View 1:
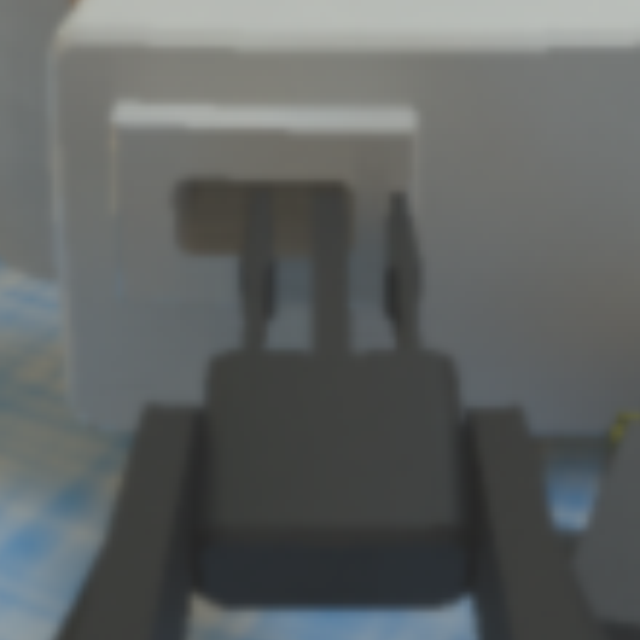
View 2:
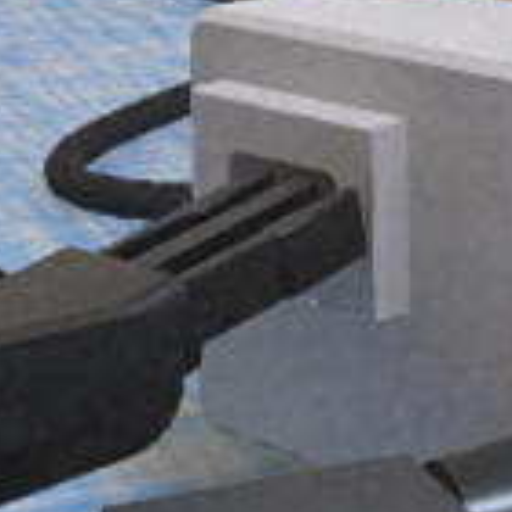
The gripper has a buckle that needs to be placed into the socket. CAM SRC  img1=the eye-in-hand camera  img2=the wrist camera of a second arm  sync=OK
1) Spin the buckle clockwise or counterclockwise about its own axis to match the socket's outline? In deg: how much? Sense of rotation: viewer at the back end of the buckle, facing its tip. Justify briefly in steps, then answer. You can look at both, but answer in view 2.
Across its tip, its midline runs from (309, 177) to (320, 242)
Matched to the socket, that would run from (309, 177) to (320, 242)
So it's rolled about 0°
Answer: 0°
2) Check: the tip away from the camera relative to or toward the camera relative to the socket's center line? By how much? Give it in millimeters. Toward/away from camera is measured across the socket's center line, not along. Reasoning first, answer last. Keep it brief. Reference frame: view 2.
View 2: tip at (315, 210), socket at (281, 201)
View 1: tip at (329, 221), socket at (263, 219)
Let g be the gap along the axis, d the offset away from view 2's camera, and s the offset downward in view 2
s ≈ 1.8 mm
In view 2 it looks -3.2 mm out along the axis: 0.78 g + 0.62 d = -3.2
In view 1 it looks 6.5 mm across the axis (right is positive): -0.9 d + 0.44 s = 6.5
Solving: g = 0.9 mm, d = -6.3 mm
Answer: 6.3 mm toward
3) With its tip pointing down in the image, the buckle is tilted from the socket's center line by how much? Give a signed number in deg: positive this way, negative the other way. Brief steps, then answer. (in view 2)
Tip at (315, 210)
20 mm back along its center line: (168, 287)
If it were straight, that would be at (163, 250)
The difference has a component of 36.7 px down in the image
At about 10.0 px/mm, that's 36.7 / 10.0 = 3.7 mm
Its back end leans asin(3.7 / 20) = 11° that way, so its tip points up in the image
Answer: -11
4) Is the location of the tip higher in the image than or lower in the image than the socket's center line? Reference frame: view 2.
Lower
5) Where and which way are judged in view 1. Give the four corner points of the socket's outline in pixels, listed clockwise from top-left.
(172, 176), (354, 181), (353, 259), (174, 254)
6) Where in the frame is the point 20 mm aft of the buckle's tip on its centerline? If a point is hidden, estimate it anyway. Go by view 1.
(331, 355)
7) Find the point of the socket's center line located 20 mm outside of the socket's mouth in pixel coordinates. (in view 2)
(130, 240)
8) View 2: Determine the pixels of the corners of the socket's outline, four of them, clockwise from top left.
(227, 148), (336, 174), (338, 256), (229, 226)
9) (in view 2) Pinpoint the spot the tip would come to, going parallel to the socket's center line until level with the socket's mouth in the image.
(322, 208)
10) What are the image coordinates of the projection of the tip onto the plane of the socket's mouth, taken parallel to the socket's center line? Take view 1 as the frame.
(329, 217)
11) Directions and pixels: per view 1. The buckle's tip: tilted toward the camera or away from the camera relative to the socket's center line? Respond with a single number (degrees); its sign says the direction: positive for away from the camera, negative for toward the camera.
-11
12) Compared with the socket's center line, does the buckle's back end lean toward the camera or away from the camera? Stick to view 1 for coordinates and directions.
Away
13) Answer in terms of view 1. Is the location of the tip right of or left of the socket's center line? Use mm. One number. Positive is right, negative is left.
6.5
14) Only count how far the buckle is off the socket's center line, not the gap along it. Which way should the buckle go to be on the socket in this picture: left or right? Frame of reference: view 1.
left
